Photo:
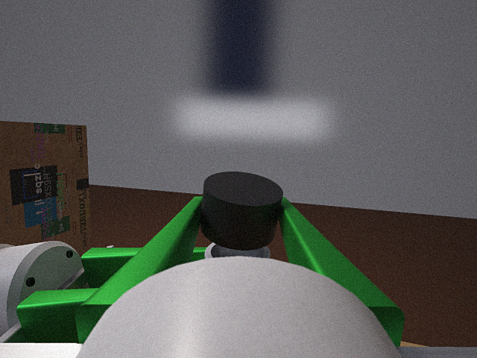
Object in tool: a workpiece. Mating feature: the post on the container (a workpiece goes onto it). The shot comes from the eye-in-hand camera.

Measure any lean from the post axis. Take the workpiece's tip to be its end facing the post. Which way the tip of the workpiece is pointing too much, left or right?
It points too much to the left.

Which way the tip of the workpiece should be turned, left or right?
It should be turned to the right.

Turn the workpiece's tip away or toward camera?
toward

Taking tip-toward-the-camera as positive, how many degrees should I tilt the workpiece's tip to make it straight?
7 degrees

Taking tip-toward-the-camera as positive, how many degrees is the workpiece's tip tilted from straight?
-7 degrees

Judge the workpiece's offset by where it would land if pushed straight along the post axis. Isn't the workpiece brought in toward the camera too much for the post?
No

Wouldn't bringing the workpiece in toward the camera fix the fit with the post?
Yes

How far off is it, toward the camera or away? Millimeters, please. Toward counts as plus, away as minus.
-2.1 mm
